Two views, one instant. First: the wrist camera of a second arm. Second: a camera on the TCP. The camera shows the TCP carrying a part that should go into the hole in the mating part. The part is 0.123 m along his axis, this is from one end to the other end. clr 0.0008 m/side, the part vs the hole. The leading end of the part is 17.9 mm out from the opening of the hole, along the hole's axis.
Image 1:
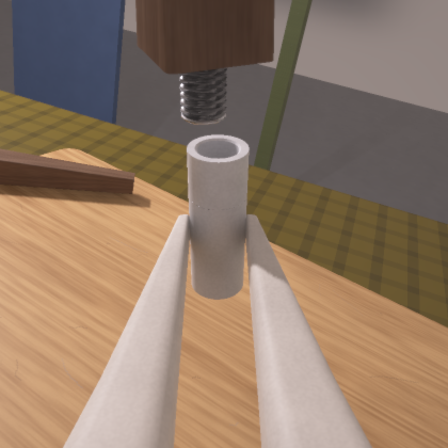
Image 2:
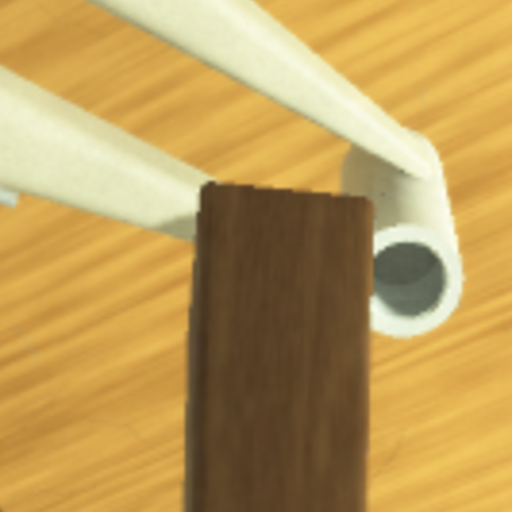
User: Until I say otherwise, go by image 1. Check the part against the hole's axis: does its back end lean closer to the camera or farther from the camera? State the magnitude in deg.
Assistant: 0°
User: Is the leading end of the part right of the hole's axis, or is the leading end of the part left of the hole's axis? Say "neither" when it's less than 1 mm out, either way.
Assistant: left
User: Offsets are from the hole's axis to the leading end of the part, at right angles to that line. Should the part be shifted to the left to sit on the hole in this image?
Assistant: No
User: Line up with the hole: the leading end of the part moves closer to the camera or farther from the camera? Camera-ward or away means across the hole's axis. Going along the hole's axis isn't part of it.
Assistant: farther
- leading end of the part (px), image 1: [203, 116]
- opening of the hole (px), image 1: [217, 147]
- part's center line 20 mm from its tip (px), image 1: [202, 17]
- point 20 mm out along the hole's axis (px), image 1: [218, 73]
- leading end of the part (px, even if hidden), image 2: [279, 236]
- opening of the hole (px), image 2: [404, 281]
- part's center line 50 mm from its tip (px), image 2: [276, 395]
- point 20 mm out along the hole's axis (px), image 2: [411, 336]
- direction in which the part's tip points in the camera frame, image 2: [0.02, -0.55, 0.84]
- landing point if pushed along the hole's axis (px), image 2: [281, 192]
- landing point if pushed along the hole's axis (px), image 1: [204, 189]
